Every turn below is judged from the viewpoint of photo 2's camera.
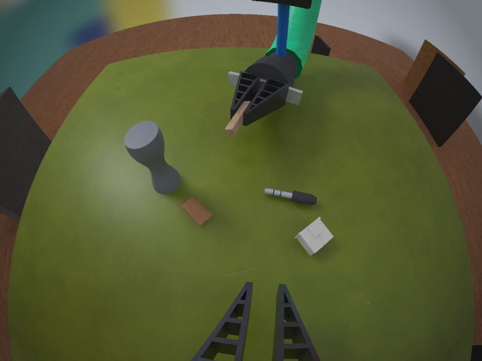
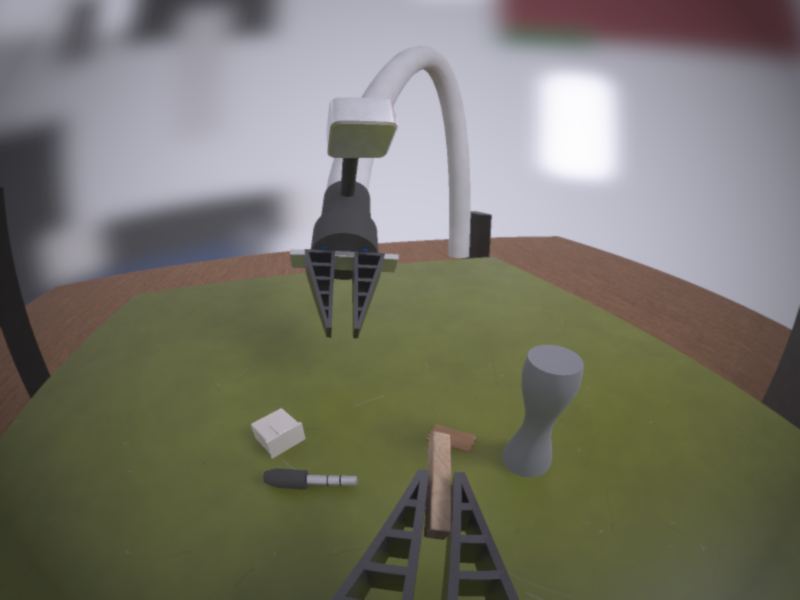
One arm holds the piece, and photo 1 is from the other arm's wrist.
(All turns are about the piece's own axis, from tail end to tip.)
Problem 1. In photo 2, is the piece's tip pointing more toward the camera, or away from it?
Away
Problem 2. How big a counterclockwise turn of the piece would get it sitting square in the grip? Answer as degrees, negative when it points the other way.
15
